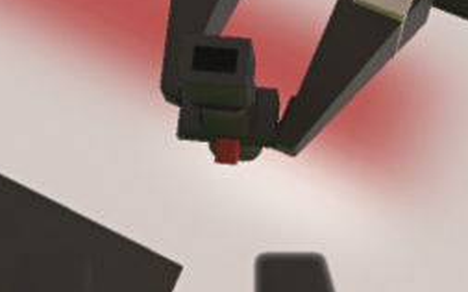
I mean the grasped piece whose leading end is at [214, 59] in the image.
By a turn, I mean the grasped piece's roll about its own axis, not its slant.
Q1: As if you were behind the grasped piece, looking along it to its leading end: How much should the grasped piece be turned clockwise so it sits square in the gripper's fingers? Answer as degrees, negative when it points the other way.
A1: -19
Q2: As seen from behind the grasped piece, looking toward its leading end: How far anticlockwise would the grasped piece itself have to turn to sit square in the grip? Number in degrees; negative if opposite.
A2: 19
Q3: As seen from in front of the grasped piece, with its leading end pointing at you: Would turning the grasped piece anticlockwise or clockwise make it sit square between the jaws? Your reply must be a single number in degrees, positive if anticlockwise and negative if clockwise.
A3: -19
